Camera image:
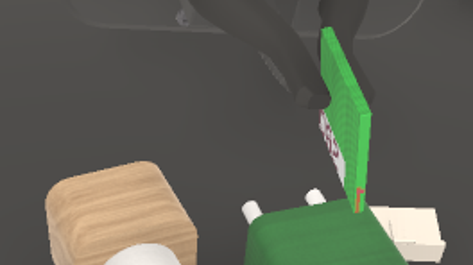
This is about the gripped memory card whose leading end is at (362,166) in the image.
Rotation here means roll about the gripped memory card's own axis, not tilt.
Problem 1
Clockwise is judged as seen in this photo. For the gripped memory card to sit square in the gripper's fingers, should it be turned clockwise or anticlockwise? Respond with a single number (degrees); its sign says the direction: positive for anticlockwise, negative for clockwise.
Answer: -17
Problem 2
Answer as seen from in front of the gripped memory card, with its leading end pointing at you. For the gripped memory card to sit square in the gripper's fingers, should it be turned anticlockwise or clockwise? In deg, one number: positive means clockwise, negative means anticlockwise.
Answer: 17
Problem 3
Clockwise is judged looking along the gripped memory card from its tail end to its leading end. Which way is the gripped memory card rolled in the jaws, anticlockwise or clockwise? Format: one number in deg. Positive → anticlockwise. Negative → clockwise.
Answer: -17
